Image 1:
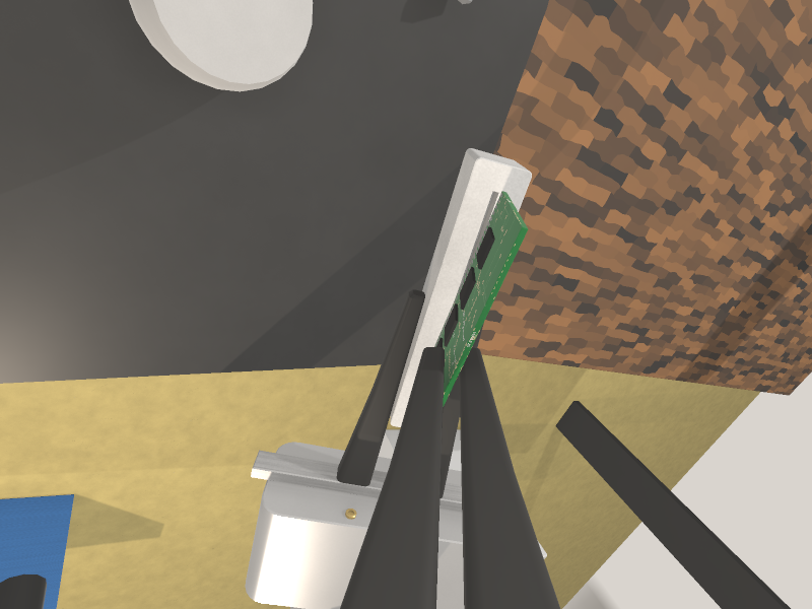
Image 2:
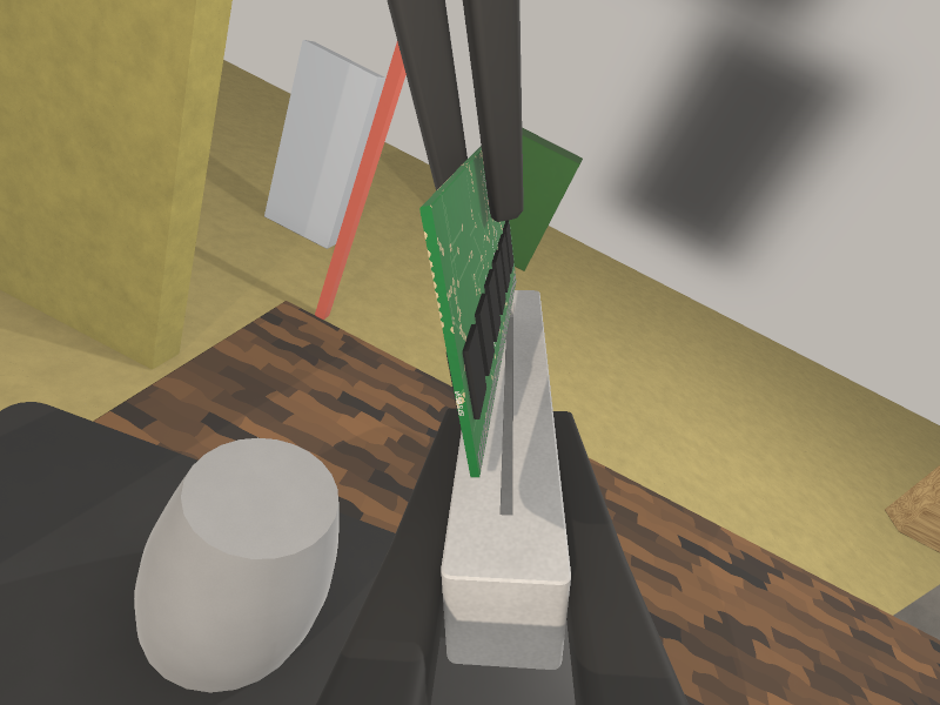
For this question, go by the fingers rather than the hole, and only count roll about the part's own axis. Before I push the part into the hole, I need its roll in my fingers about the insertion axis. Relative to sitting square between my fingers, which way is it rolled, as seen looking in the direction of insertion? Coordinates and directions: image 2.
Clockwise
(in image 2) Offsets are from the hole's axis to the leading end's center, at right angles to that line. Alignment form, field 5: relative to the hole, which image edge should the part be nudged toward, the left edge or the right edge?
Right edge
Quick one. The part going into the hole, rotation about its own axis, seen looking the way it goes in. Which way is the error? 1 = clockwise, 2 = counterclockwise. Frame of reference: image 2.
1
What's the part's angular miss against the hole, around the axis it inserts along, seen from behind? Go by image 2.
4 degrees clockwise
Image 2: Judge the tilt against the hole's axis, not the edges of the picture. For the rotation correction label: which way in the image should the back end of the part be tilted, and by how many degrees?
Right, 7°
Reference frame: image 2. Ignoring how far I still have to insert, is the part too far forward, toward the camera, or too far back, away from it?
It's too far back.
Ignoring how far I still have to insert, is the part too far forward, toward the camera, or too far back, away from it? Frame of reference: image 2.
It's too far back.
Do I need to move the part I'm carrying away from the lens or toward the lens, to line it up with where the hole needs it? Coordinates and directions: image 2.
I need to move it toward the lens.
